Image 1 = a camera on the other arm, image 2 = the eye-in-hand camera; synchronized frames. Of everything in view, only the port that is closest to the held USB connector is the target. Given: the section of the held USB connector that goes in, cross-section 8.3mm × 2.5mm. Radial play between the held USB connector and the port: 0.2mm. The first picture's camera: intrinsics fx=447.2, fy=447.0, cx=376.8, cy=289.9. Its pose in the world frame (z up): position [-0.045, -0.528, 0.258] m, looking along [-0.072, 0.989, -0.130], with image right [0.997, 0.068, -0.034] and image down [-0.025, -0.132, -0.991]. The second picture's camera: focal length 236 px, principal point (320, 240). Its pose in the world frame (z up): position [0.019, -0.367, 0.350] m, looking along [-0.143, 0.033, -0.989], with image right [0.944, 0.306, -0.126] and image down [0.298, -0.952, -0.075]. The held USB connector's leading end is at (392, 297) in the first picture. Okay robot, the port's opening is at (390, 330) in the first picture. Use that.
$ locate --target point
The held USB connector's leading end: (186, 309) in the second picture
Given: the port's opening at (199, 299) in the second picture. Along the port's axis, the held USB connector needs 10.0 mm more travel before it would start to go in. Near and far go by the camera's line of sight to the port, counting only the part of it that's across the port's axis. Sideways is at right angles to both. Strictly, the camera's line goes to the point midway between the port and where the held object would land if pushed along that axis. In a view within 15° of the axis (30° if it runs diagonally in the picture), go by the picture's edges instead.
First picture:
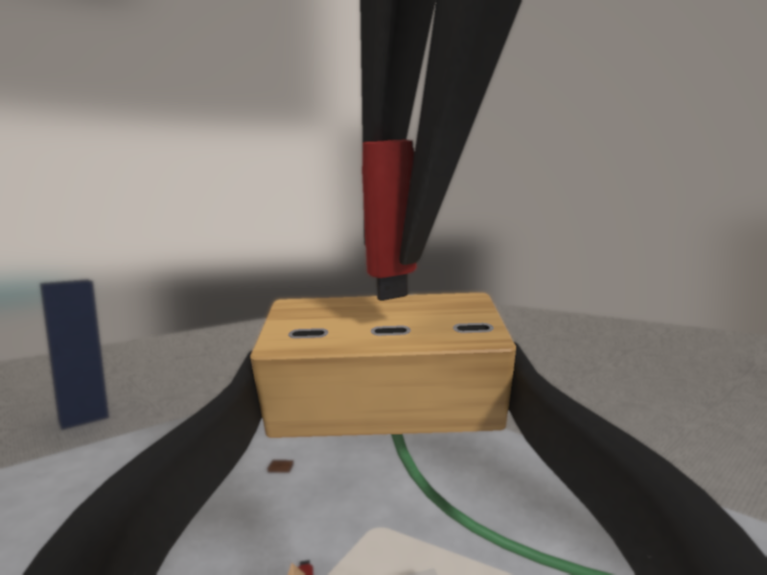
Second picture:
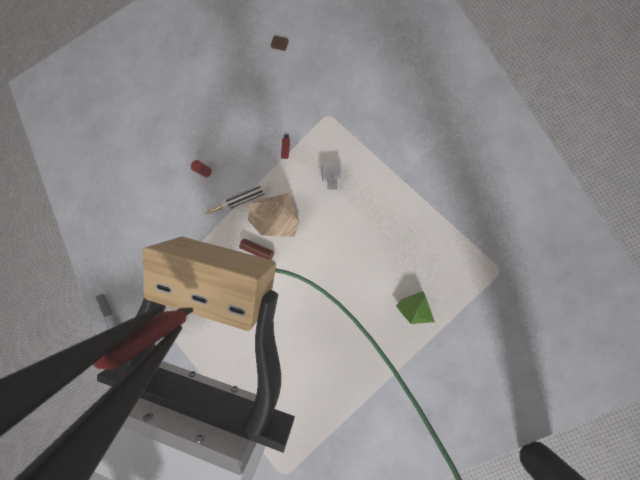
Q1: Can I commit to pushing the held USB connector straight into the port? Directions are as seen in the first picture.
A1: No. Tilt the held USB connector's back end 4° nearer to the camera, pivoting on its tip. Turn it 20° clockwise, as seen from its back end. Move the held USB connector 0.7 mm to the left. Then guide it straight in.
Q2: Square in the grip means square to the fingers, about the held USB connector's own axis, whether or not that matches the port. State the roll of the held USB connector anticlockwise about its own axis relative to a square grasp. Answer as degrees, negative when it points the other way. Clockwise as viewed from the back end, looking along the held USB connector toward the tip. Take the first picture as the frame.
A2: -26
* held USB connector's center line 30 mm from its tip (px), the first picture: (389, 177)
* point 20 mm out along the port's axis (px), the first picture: (388, 260)
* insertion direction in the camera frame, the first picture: [0.03, 0.90, 0.44]
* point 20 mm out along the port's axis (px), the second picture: (169, 320)
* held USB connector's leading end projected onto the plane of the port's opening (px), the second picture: (200, 299)
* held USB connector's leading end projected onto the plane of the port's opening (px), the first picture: (393, 331)
